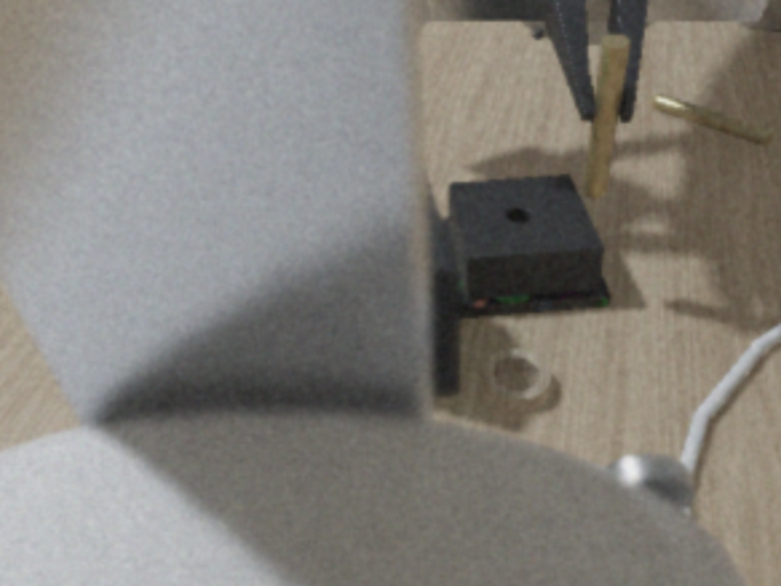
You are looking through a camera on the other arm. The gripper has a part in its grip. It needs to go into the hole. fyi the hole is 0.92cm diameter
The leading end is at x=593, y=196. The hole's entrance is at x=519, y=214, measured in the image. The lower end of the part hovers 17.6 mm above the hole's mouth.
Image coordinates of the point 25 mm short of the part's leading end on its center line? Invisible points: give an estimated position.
x=602, y=134

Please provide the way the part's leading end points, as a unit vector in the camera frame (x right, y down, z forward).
[0.04, 0.77, 0.64]

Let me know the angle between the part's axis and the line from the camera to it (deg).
51

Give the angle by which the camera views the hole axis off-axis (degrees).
54

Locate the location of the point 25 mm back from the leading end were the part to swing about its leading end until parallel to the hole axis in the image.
x=601, y=130

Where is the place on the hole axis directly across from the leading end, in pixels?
x=522, y=173

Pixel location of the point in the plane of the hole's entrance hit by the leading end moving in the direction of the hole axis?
x=588, y=238

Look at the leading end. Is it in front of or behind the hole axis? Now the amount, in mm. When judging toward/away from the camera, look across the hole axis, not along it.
10 mm in front

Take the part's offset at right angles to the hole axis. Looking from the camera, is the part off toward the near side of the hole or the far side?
Near side

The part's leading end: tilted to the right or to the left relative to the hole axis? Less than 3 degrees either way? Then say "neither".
neither

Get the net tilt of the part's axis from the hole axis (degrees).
5

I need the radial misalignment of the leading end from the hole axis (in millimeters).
26
